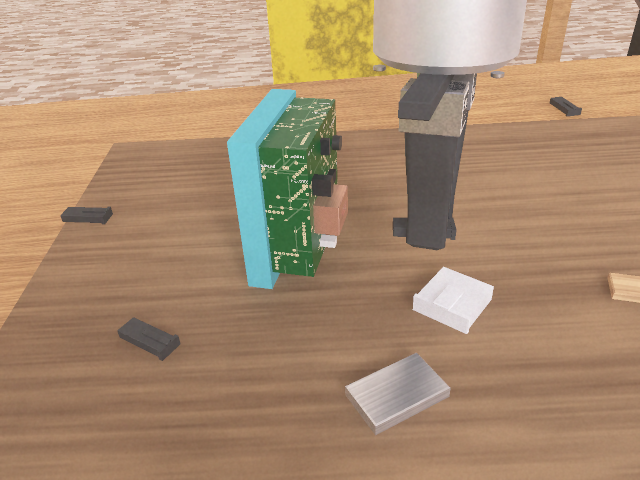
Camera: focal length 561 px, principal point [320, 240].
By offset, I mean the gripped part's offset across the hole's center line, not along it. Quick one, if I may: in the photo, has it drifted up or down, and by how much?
Down, 5.6 mm
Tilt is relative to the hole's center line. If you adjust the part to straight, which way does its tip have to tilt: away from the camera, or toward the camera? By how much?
Away from the camera, 9 degrees
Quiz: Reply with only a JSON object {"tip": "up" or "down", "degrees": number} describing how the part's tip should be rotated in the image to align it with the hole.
{"tip": "up", "degrees": 4}
